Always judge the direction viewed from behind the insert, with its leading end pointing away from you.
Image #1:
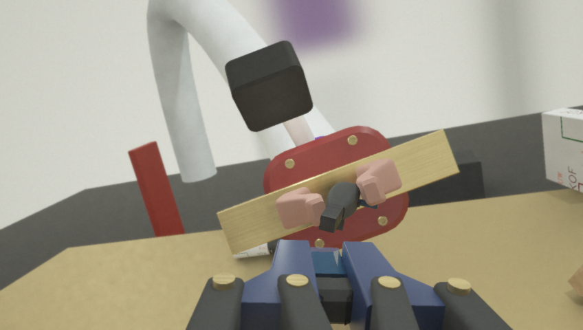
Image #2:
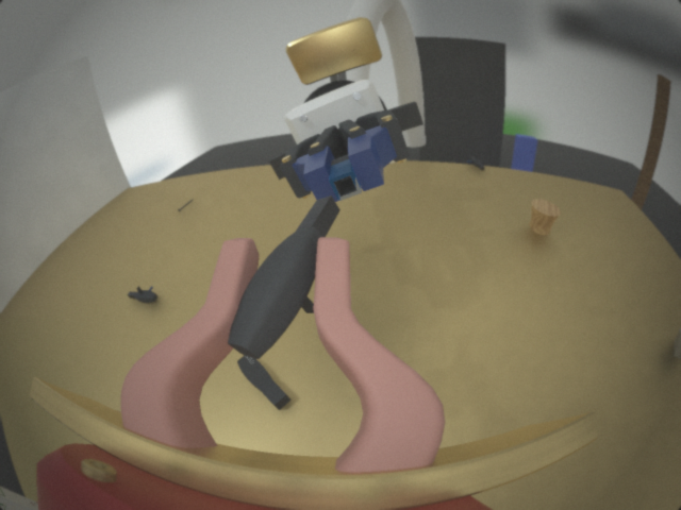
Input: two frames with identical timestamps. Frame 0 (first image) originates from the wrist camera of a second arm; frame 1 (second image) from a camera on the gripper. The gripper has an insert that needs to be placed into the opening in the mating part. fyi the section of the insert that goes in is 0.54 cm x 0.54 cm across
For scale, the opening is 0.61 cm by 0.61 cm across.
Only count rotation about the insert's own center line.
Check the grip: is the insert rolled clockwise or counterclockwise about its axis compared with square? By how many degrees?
Counterclockwise, 30 degrees
